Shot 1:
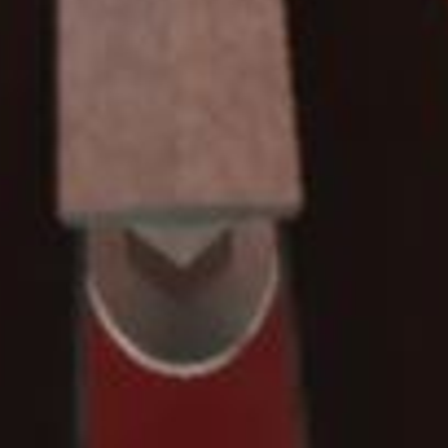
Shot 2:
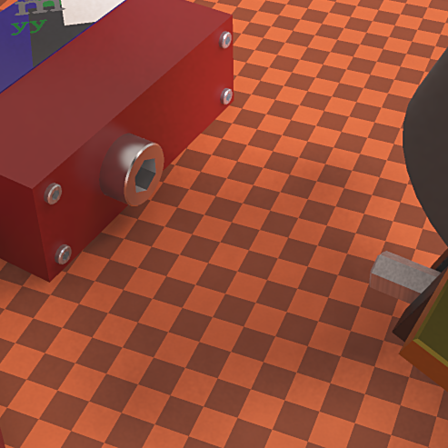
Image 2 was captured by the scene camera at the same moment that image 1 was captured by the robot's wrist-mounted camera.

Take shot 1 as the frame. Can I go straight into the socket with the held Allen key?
Not yet. Move the held Allen key 0.6 mm toward the top of the picture. Then slide it straight in.
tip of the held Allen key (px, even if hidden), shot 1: [176, 140]
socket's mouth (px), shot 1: [179, 221]
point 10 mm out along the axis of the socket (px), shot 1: [178, 211]
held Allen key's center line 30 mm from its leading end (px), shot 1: [171, 44]
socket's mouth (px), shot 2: [145, 175]
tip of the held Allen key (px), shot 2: [376, 268]
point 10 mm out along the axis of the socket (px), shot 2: [177, 188]
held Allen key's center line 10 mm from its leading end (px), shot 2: [416, 284]
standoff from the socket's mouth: 65.2 mm
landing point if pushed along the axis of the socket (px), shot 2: [145, 173]
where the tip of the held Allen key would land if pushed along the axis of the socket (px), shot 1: [181, 231]
